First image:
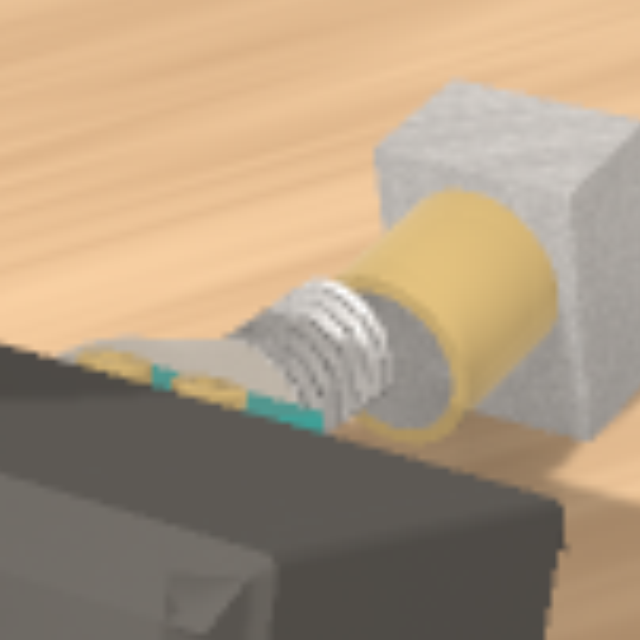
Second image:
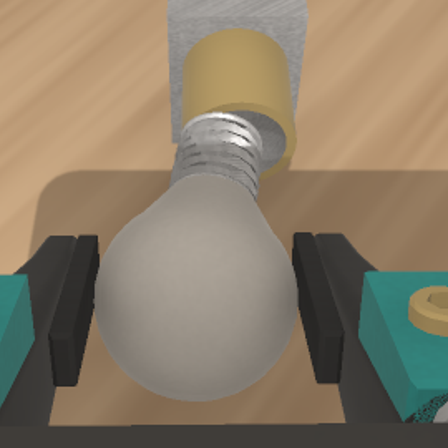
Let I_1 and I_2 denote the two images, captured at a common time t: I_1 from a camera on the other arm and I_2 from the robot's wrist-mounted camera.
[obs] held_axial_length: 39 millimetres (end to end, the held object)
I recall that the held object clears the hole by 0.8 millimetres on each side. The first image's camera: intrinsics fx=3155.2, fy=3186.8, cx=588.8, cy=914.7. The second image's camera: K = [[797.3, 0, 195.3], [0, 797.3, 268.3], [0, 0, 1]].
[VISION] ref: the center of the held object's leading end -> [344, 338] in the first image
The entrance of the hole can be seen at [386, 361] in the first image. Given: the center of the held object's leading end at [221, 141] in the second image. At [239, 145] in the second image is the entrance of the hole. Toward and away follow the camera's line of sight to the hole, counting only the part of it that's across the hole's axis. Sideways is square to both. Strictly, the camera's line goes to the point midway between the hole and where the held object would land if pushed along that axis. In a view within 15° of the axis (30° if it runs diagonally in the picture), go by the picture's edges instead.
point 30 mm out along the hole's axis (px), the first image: [188, 548]
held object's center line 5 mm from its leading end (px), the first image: [306, 365]
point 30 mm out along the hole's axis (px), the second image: [248, 323]
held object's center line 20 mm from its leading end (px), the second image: [202, 255]
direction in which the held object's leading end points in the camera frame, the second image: [0.13, -0.80, 0.58]
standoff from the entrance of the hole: 2.0 mm
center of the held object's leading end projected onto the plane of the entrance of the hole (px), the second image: [221, 131]
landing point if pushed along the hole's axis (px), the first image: [357, 327]

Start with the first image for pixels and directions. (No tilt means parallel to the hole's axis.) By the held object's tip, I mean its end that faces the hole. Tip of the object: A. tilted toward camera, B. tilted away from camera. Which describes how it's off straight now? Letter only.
A

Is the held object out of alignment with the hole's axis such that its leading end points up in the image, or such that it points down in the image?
down

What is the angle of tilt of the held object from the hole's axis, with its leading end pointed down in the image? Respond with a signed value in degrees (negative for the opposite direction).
6
